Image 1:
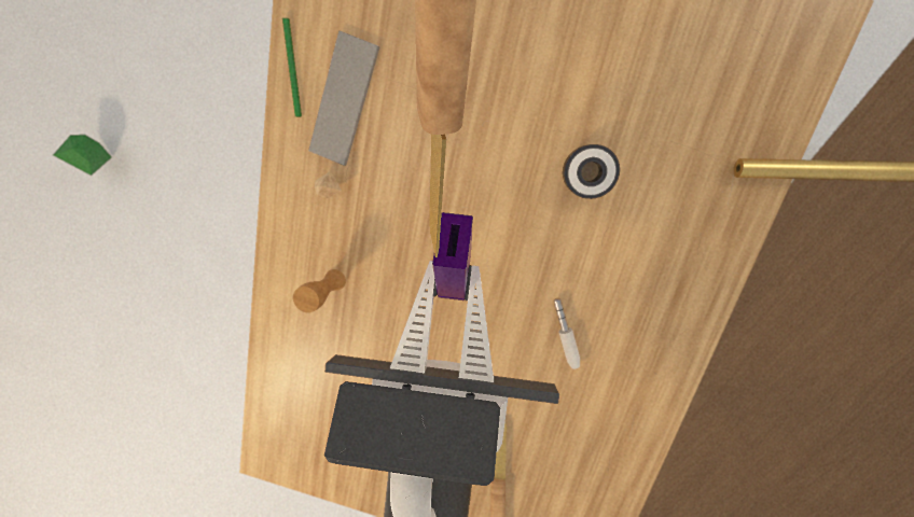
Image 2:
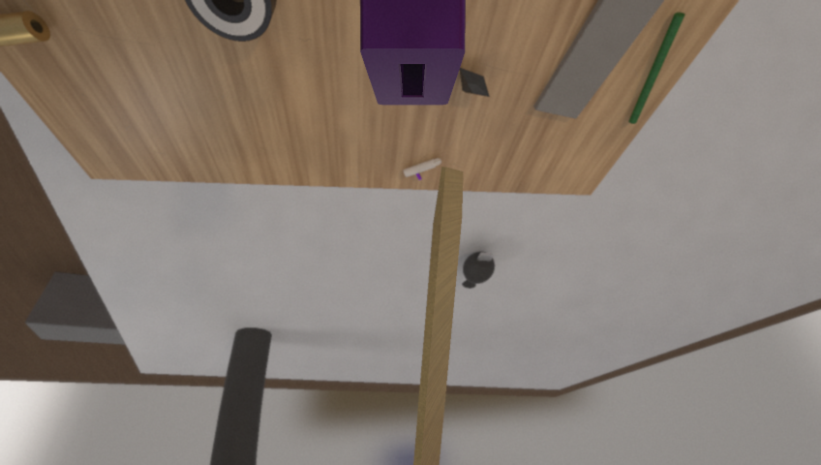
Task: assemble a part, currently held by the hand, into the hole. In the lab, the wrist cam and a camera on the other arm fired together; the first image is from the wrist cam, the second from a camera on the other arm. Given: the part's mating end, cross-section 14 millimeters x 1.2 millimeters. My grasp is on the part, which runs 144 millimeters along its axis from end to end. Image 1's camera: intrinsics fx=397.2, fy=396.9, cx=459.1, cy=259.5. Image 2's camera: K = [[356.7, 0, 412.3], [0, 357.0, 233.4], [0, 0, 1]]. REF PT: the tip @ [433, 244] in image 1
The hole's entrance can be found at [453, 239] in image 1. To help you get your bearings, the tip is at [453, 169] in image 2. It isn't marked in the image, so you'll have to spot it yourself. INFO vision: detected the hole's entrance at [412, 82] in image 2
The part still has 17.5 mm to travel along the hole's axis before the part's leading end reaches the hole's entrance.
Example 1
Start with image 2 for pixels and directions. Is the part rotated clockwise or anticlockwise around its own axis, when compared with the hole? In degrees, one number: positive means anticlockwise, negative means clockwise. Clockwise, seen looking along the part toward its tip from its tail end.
+19.9

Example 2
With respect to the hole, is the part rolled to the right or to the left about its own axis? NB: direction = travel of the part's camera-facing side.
Left

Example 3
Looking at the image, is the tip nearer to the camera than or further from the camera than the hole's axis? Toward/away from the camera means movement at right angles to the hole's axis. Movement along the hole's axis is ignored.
Nearer

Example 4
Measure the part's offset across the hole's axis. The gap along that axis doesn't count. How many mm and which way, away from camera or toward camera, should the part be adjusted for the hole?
12.0 mm away from the camera.

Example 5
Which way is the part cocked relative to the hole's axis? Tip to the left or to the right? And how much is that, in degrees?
Right, 4.4 degrees

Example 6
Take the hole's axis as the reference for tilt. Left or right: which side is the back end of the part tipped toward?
Left

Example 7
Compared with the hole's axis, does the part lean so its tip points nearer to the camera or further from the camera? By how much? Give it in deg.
Nearer, 3.9 degrees

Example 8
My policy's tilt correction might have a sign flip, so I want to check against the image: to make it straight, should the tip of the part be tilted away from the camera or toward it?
The tip should be tilted away from the camera.
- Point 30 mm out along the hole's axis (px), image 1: [452, 205]
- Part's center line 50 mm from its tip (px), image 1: [437, 164]
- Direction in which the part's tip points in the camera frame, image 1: [-0.08, 0.47, 0.88]
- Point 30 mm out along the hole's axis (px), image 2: [412, 241]
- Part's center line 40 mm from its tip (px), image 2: [433, 403]
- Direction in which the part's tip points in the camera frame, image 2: [0.07, -0.99, -0.14]
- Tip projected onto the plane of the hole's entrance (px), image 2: [454, 54]
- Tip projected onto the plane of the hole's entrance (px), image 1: [435, 261]

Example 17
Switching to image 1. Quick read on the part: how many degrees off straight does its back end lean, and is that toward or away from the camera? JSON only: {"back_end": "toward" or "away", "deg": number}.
{"back_end": "away", "deg": 3.1}
